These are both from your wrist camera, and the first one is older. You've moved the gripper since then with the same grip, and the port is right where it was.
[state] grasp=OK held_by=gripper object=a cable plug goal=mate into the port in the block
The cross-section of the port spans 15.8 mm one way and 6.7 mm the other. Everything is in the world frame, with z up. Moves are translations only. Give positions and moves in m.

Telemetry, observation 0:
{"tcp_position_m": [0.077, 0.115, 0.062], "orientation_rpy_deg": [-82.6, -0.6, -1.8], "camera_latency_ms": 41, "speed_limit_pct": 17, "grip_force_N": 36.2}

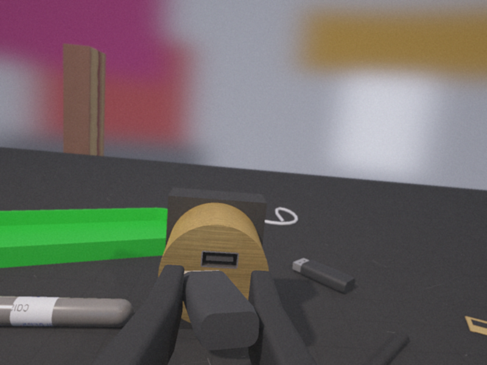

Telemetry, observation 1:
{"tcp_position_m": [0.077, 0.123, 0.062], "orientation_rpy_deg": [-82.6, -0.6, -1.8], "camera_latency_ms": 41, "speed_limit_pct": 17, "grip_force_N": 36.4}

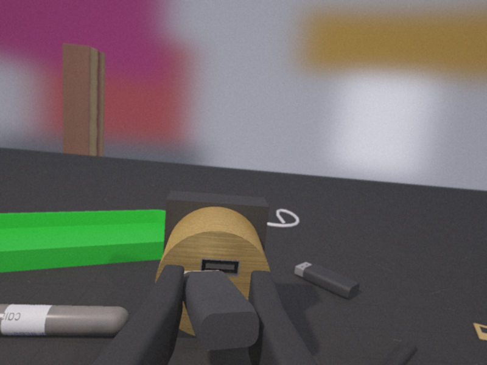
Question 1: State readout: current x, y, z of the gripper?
[0.077, 0.123, 0.062]
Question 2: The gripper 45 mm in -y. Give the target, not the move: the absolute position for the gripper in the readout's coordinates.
[0.077, 0.078, 0.062]
